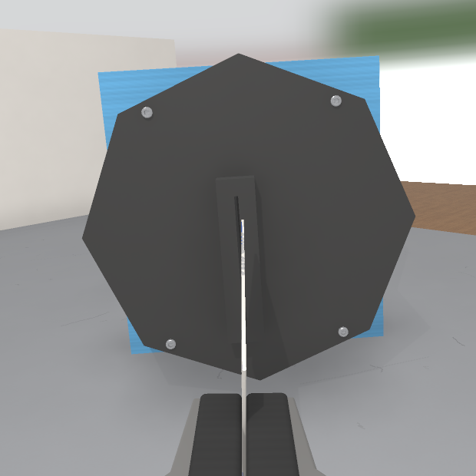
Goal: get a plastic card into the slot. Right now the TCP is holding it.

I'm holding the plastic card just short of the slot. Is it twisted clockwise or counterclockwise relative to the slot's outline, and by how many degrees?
Clockwise, 4 degrees.
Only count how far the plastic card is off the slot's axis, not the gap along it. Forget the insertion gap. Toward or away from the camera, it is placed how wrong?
Too far away from the camera
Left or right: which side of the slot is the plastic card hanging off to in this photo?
right
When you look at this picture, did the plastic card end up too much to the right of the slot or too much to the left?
right
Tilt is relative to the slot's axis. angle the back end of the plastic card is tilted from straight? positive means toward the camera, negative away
-11°
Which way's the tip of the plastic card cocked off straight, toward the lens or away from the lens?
Toward
